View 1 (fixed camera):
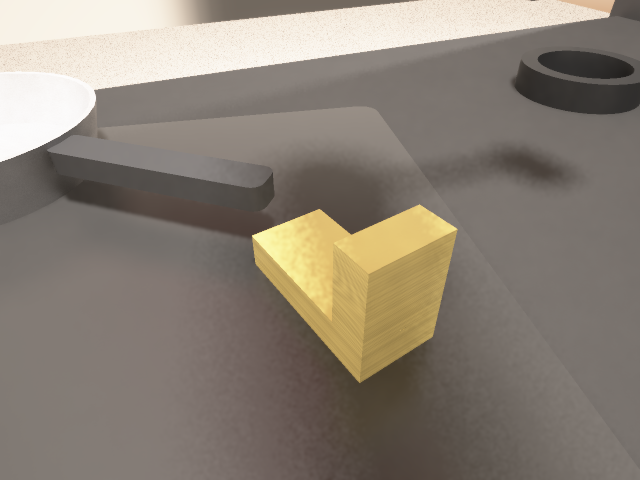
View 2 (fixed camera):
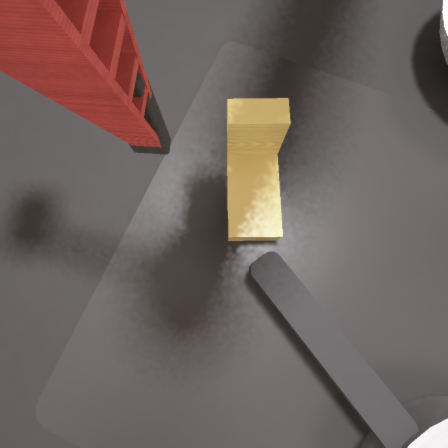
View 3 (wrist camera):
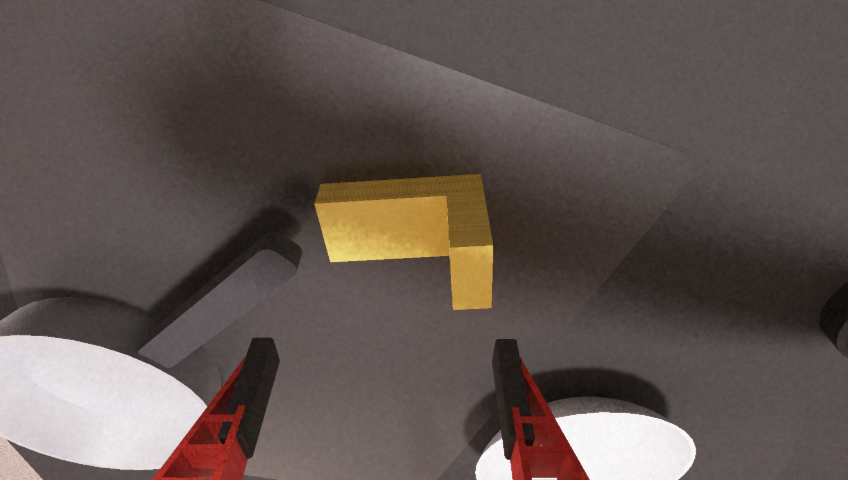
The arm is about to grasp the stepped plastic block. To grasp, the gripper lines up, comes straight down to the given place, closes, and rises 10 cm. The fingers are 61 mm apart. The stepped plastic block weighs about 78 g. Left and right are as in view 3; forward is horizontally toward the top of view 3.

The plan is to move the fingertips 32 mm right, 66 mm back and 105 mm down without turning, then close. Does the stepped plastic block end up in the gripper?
No.
